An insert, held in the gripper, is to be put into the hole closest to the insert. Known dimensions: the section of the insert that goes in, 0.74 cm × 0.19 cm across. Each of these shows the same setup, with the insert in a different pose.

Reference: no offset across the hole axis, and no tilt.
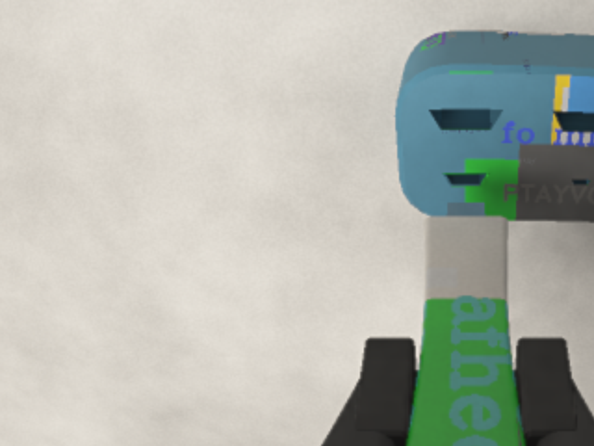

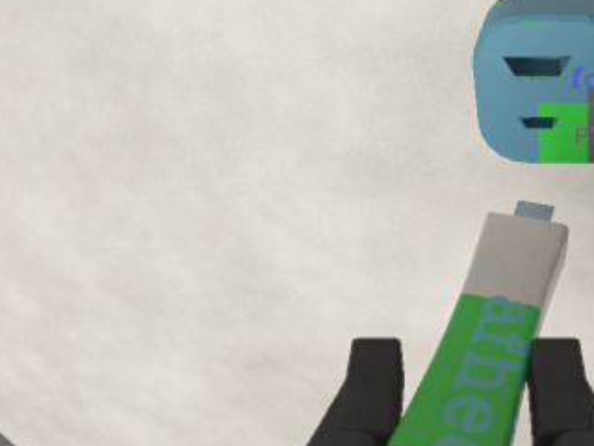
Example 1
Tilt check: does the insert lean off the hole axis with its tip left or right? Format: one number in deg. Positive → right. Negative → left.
+8

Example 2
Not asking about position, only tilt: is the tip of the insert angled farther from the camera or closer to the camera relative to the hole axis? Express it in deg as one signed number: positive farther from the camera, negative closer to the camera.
-1

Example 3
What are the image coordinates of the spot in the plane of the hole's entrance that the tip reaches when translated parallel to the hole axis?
(540, 141)
